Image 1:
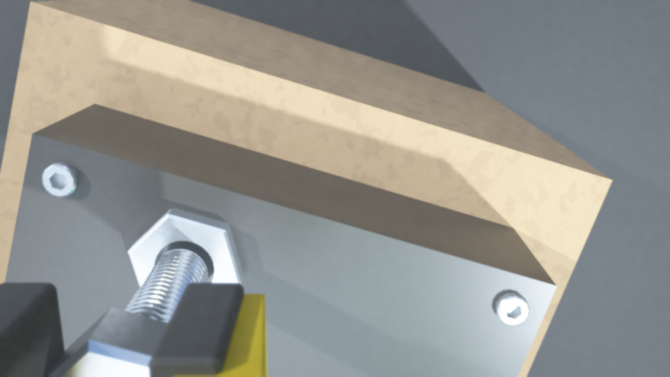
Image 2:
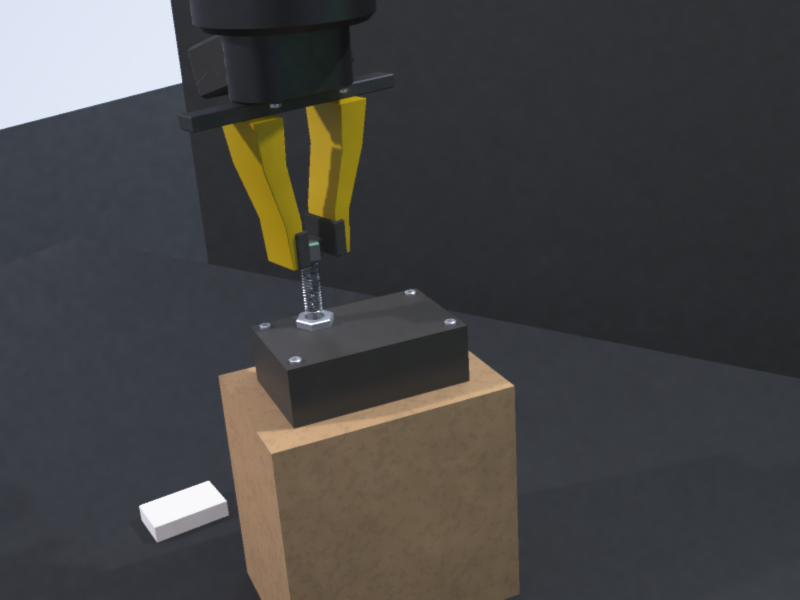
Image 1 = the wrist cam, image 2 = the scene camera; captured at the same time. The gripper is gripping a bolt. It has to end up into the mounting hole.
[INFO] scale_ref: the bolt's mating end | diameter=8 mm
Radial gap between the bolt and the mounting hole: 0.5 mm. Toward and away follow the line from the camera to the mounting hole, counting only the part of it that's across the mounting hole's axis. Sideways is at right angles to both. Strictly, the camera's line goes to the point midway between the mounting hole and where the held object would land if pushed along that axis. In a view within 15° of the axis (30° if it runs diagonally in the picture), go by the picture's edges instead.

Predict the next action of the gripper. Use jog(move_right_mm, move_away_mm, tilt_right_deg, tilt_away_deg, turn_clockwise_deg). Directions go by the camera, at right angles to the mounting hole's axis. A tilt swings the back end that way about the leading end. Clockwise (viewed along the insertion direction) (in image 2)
jog(0.1, -0.5, 0, 0, 0)
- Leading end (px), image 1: (181,273)
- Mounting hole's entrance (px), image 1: (184,269)
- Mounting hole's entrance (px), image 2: (314,316)
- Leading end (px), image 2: (313,310)
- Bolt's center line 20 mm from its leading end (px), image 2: (309,268)
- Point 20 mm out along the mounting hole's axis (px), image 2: (310,274)
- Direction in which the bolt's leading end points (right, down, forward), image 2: [0.06, 0.92, 0.38]
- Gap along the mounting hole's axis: 2.6 mm
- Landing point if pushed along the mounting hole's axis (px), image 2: (314,315)
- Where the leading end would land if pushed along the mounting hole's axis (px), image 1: (185,266)
